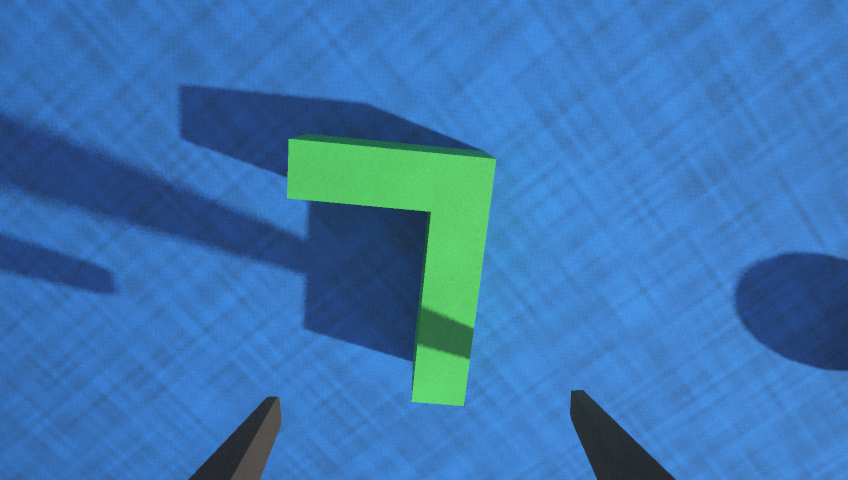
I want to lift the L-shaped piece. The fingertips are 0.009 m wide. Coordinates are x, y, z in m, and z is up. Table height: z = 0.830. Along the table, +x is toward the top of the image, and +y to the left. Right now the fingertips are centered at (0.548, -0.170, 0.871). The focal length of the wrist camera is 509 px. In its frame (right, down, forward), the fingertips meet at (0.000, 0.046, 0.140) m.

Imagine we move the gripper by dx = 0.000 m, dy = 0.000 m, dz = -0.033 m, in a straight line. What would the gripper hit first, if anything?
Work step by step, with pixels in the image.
Path of the gripper's tip: (425, 405) to (424, 349)
Height above the table: 0.041 m to 0.008 m
Nothing is in the way.
Answer: Nothing
